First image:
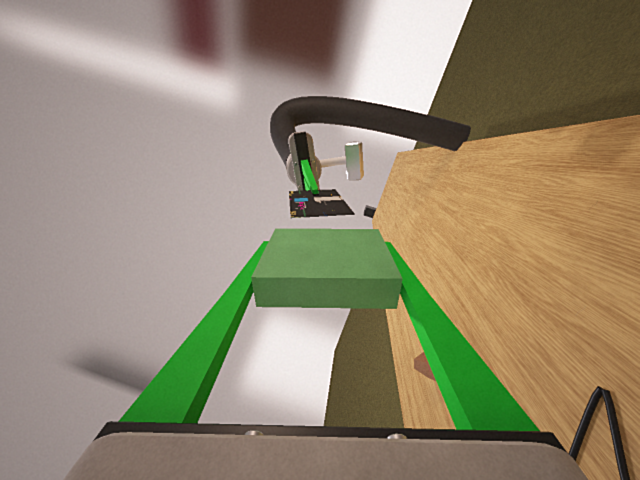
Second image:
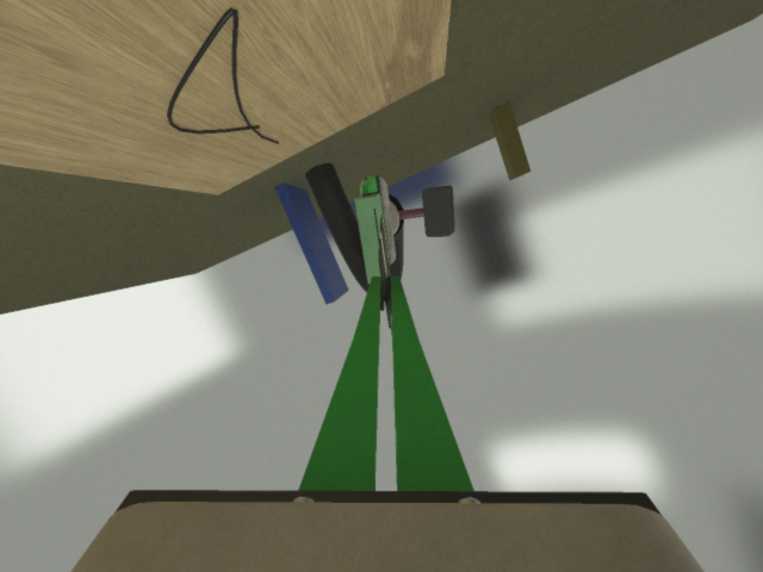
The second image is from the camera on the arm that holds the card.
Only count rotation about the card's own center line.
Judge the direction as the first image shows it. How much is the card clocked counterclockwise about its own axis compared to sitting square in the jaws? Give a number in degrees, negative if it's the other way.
-7
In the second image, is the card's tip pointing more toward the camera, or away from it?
Away
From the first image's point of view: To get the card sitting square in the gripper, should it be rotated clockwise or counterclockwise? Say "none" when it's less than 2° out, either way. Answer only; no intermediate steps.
Counterclockwise
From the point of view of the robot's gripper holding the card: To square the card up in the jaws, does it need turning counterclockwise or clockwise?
Clockwise
